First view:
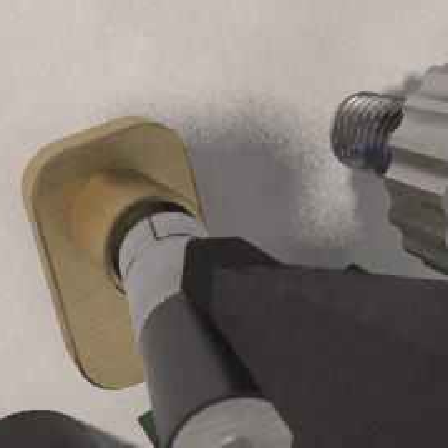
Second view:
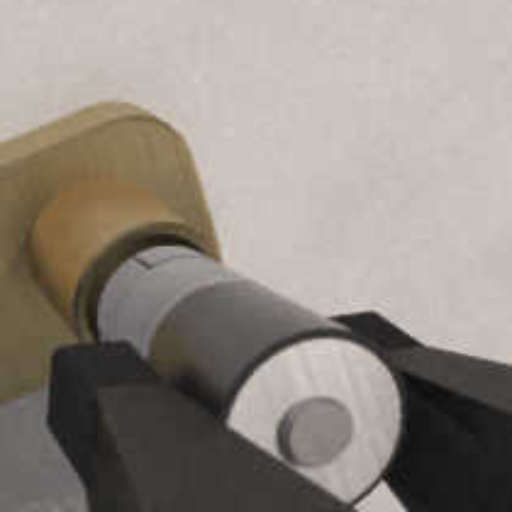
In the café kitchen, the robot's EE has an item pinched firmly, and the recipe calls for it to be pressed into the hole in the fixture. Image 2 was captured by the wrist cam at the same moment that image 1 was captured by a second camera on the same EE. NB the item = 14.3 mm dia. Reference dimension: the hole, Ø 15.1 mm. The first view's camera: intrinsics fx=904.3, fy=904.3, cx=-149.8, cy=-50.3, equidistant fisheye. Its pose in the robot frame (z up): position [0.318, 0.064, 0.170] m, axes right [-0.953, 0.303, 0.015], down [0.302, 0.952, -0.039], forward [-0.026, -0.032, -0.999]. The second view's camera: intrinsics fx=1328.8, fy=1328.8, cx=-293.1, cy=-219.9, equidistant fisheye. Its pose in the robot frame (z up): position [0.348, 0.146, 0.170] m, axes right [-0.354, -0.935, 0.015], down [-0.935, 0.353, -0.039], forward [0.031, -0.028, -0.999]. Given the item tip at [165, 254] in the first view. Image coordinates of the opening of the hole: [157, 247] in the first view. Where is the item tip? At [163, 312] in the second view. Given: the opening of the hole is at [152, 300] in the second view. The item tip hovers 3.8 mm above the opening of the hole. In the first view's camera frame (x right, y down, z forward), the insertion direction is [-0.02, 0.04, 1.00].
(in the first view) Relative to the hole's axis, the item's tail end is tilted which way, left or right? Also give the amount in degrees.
left, 11.1°

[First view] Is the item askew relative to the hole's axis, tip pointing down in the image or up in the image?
up
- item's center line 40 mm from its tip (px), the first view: [215, 398]
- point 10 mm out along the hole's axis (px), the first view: [180, 266]
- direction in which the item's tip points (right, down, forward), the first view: [0.18, -0.09, 0.98]
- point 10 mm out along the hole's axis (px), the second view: [184, 332]
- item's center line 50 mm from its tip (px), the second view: [314, 429]
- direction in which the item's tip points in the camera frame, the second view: [0.12, 0.22, 0.97]
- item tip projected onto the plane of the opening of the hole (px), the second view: [152, 300]
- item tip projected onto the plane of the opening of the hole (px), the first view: [157, 248]
